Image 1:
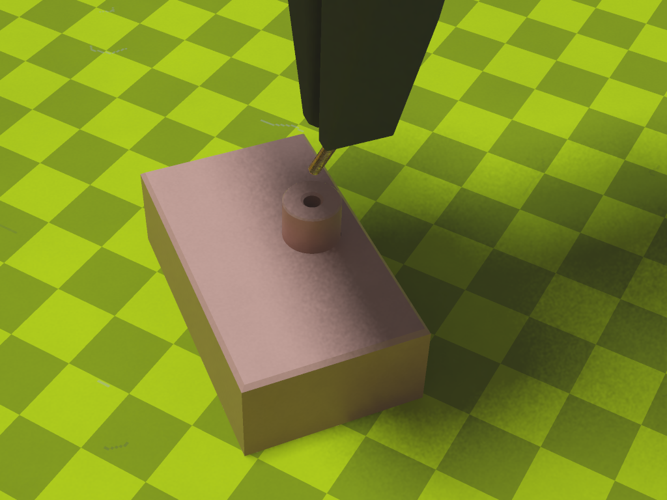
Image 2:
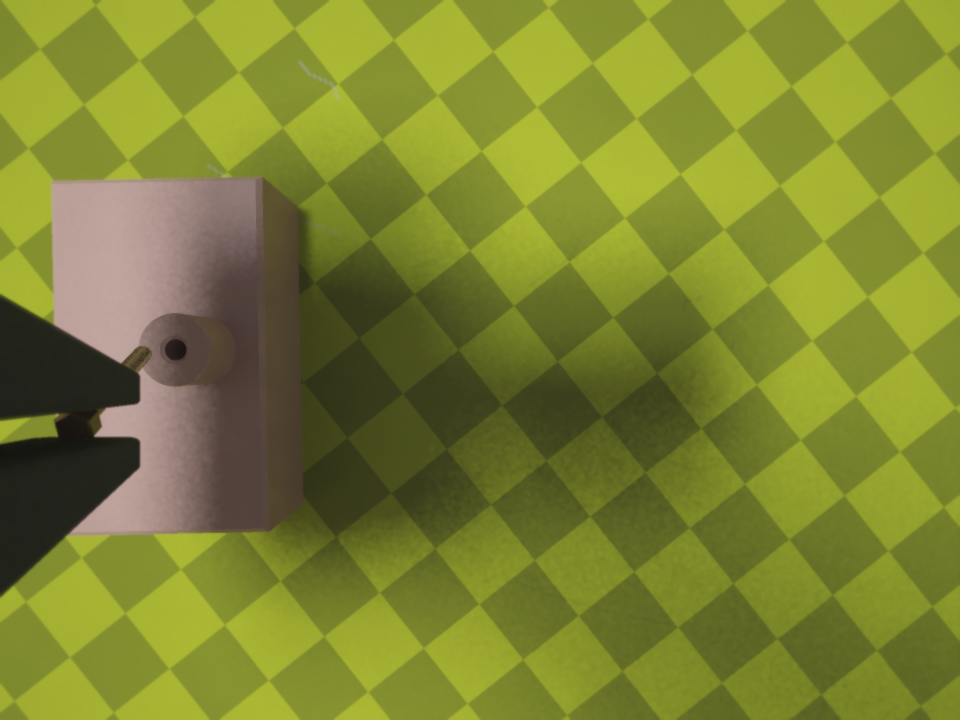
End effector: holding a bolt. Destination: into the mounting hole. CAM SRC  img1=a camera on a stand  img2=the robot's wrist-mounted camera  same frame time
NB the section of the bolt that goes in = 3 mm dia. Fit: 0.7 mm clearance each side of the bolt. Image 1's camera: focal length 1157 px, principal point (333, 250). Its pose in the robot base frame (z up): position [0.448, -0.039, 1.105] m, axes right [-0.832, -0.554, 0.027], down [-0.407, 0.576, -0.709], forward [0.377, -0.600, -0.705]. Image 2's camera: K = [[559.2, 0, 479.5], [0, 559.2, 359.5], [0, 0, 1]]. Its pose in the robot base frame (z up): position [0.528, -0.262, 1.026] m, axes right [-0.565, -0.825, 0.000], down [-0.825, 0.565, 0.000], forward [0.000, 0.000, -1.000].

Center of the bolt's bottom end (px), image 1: (314, 169)
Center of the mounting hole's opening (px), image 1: (312, 199)
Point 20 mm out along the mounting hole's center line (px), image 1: (313, 136)
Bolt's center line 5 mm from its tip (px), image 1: (320, 160)
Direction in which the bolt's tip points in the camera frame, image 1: [-0.33, 0.39, 0.86]
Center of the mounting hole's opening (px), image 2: (173, 349)
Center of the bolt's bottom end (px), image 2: (143, 352)
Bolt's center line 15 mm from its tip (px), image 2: (107, 392)
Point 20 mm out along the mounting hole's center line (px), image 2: (107, 347)
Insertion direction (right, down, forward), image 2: [0.00, 0.00, 1.00]
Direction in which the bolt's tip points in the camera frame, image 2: [-0.15, -0.42, 0.89]
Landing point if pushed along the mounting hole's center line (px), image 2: (174, 353)
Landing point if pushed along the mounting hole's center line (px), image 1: (313, 201)
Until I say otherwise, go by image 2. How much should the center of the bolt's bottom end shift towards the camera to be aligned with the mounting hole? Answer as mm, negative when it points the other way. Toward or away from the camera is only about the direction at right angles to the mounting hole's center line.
0
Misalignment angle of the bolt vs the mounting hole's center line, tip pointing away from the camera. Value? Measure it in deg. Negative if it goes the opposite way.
+11
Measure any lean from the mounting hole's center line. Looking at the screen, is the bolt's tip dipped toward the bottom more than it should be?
No
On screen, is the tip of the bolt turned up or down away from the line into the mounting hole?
up
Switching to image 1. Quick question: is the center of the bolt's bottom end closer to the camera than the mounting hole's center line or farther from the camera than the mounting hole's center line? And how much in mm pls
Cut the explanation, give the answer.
1 mm closer
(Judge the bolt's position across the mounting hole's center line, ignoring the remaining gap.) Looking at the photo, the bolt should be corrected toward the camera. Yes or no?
No
